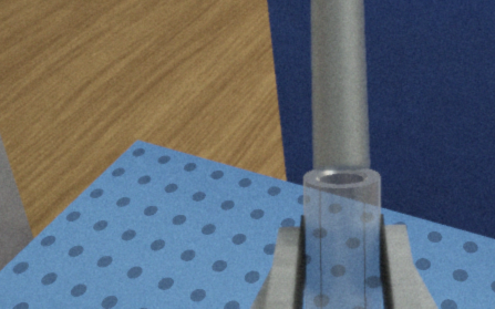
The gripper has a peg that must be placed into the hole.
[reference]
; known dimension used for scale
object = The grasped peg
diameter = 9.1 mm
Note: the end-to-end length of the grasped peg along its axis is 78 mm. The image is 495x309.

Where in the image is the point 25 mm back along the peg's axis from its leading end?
(337, 19)
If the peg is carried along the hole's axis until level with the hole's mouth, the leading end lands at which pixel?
(342, 236)
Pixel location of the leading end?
(341, 167)
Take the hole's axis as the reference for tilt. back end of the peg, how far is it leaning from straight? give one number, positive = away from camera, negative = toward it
+21°
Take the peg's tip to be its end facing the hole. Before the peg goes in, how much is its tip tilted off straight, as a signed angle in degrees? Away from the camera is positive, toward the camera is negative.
-21°
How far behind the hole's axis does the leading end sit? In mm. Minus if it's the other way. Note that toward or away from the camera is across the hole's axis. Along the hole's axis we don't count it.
-33.7
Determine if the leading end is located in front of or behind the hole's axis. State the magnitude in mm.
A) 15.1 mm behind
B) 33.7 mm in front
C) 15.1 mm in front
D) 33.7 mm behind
B
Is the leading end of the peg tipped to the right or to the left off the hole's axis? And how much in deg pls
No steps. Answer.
right, 1°
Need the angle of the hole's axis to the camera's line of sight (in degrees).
74°
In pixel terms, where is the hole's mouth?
(341, 176)
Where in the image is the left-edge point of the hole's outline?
(319, 176)
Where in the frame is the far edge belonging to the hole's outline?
(341, 170)
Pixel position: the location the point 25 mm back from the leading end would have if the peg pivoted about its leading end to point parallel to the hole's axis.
(339, 13)
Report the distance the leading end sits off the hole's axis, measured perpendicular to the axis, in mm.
33.7 mm
